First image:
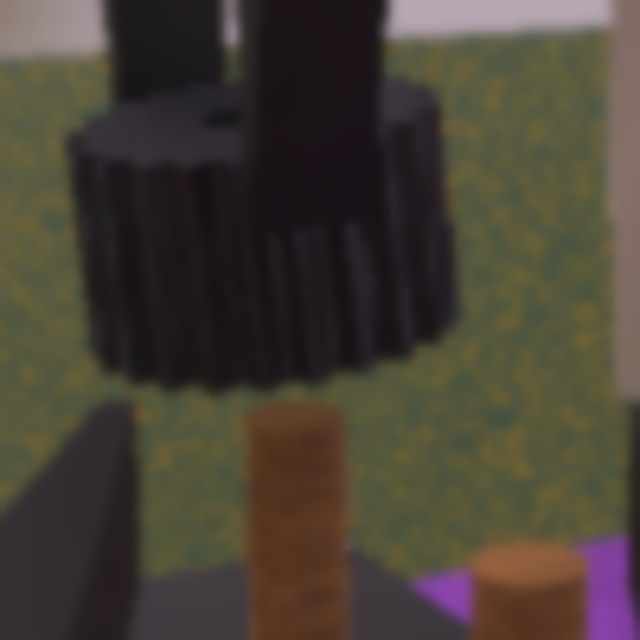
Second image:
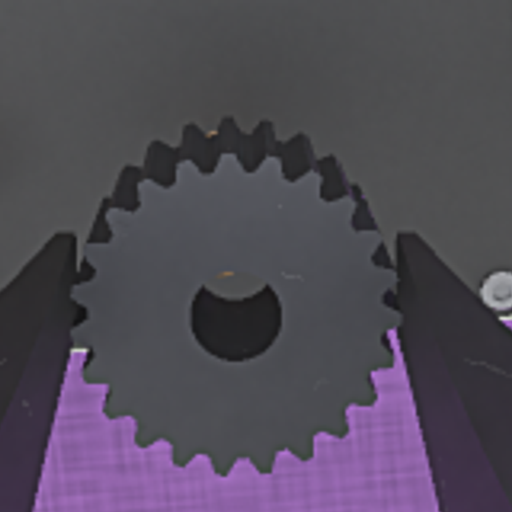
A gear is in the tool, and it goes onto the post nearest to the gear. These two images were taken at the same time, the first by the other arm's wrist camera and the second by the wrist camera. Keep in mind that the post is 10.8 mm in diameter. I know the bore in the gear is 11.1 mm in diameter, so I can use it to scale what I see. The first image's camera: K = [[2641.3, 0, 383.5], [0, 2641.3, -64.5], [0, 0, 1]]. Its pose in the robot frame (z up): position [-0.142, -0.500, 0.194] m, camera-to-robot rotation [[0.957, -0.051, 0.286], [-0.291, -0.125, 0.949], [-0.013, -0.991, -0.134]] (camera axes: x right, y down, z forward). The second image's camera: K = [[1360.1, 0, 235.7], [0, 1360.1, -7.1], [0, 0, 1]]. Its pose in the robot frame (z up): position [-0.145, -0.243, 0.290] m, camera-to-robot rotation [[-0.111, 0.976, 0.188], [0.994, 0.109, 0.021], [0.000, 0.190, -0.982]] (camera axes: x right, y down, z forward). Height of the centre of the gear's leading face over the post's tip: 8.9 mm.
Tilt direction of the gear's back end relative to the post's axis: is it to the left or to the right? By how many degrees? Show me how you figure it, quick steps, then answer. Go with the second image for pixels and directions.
Leading end at [234, 259]
20 mm back along its center line: [235, 306]
If it were straight, that would be at [234, 322]
The difference has a component of 1.0 px to the right
At about 8.19 px/mm, that's 1.0 / 8.19 = 0.1 mm
Its back end leans asin(0.1 / 20) = 0° that way
Answer: 0°
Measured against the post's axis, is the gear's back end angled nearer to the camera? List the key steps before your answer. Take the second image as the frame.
Leading end at [234, 259]
20 mm back along its center line: [235, 306]
If it were straight, that would be at [234, 322]
The difference has a component of 15.4 px nearer to the camera
At about 7.67 px/mm, that's 15.4 / 7.67 = 2.0 mm
Its back end leans asin(2.0 / 20) = 6° that way, so its leading end points further from the camera
Answer: yes
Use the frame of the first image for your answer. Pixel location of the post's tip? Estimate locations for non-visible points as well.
[295, 417]
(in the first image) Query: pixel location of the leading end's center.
[277, 330]
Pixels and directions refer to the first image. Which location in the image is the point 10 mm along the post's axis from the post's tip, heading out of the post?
[293, 326]
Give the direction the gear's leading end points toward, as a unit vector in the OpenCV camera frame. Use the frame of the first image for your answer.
[0.11, 0.98, 0.17]
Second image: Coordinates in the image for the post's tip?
[216, 241]
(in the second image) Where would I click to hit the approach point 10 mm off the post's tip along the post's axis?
[215, 268]
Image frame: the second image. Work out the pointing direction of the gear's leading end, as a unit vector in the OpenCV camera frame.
[-0.01, -0.09, 1.00]
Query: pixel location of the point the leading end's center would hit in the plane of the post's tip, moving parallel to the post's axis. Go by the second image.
[234, 236]
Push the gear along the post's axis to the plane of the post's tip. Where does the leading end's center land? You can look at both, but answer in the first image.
[279, 411]
